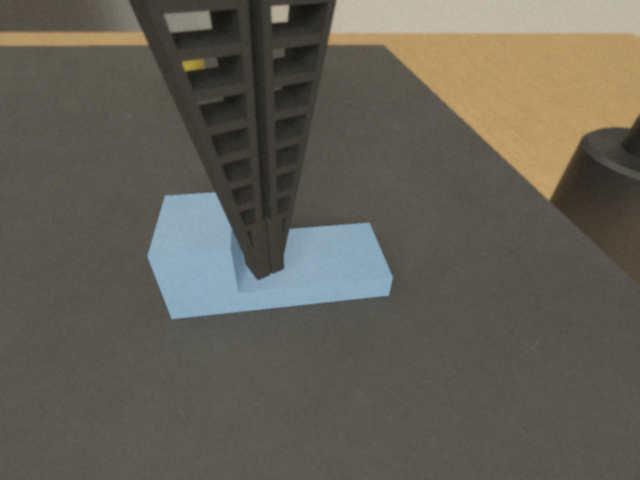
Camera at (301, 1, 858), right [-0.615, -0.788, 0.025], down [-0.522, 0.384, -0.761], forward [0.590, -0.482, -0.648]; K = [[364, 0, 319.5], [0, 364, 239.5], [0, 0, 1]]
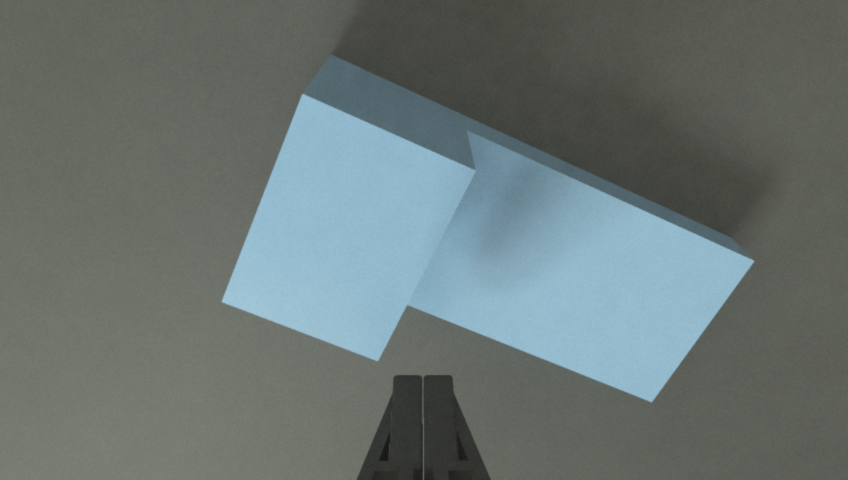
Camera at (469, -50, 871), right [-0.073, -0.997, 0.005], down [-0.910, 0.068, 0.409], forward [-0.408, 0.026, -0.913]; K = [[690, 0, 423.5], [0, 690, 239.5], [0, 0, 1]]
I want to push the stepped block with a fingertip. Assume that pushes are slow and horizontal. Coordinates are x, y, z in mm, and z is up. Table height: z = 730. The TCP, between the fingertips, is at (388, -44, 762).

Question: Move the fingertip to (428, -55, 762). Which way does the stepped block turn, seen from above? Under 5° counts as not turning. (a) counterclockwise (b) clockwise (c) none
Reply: c

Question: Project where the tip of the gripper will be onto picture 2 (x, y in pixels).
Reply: (470, 195)

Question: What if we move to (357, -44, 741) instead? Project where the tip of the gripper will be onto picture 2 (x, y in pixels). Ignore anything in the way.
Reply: (432, 447)

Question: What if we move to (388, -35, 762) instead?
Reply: (377, 400)

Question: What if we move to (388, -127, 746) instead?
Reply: (816, 325)
